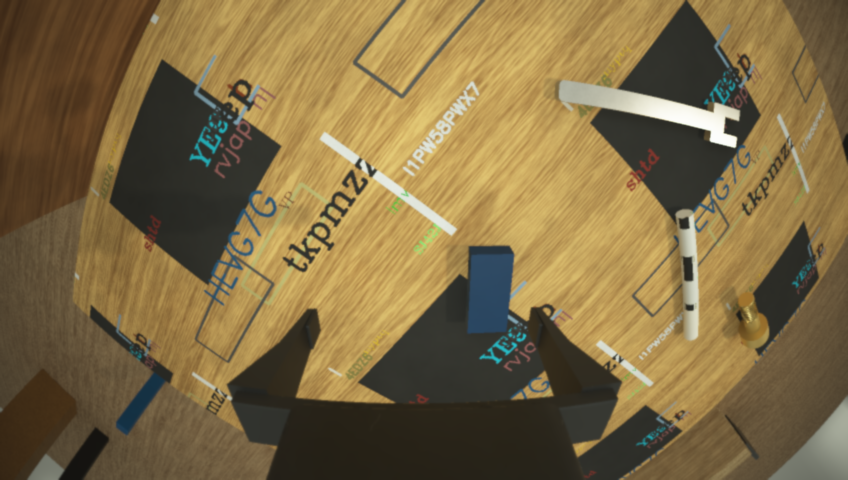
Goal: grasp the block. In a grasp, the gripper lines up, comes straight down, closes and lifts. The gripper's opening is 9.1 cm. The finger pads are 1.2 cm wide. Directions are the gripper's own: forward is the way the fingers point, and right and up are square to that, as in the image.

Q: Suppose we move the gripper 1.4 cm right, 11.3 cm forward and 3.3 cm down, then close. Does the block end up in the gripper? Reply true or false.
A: false

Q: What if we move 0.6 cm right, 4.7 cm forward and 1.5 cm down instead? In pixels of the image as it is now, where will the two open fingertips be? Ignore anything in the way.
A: [353, 295] and [515, 294]

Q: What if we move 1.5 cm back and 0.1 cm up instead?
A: [310, 337] and [538, 336]

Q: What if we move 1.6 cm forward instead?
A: [327, 300] and [520, 298]

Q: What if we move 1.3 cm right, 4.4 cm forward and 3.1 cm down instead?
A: [367, 321] and [524, 318]
